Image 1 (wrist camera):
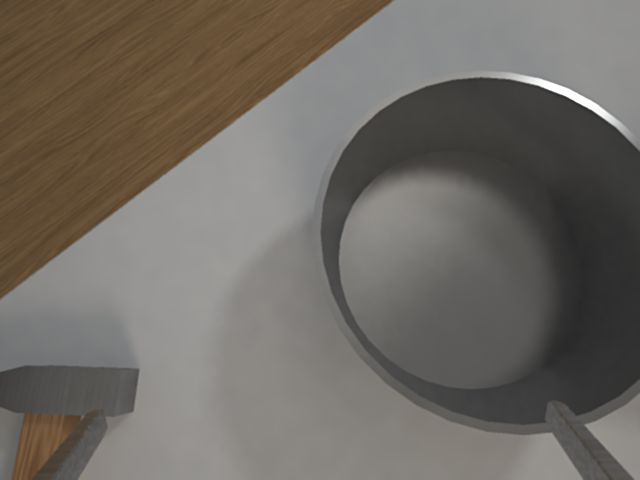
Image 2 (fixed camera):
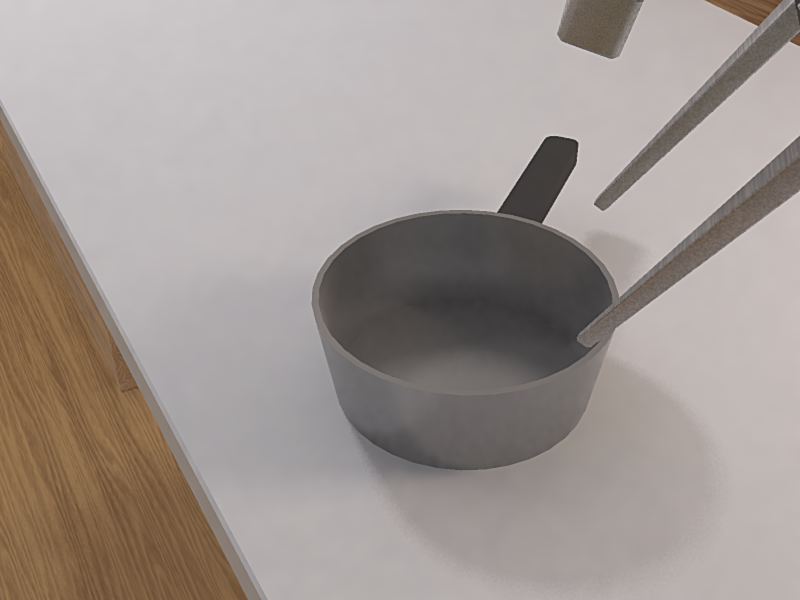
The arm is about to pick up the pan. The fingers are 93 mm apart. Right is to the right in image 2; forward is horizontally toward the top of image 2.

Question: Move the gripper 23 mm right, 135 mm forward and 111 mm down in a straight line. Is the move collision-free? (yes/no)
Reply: no
